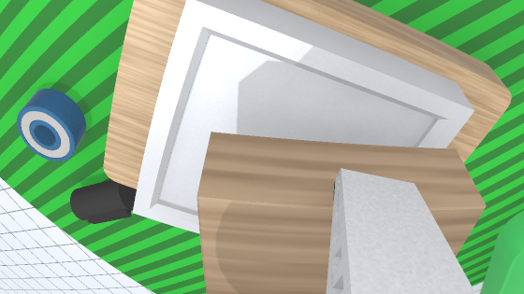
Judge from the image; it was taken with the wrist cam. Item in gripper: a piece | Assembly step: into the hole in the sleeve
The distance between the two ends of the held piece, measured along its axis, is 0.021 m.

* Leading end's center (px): (321, 224)
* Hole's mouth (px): (284, 172)
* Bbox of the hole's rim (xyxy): [156, 36, 440, 253]
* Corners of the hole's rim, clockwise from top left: (208, 36), (440, 123), (335, 253), (156, 207)
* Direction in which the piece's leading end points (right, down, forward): [-0.11, -0.49, 0.87]
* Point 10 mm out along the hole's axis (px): (284, 199)
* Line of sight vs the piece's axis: 50.6°
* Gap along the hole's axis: 11.4 mm
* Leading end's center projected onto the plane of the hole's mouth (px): (318, 194)
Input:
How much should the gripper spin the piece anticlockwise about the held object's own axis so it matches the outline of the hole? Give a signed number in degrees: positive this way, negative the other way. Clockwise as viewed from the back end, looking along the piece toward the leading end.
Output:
-16.1
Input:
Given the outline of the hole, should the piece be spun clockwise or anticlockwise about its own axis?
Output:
Clockwise
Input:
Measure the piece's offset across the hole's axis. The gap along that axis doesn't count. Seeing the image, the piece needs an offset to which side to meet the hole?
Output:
The left
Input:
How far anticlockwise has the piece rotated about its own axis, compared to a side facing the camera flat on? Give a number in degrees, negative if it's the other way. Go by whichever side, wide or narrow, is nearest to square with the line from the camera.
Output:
-13.0
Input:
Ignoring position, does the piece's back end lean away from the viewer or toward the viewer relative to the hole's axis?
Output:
Toward
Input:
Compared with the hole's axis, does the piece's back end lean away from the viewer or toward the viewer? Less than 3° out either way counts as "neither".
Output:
neither
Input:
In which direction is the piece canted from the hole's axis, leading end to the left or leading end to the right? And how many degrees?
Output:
Left, 0.9°
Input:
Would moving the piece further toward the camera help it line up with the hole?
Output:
Yes
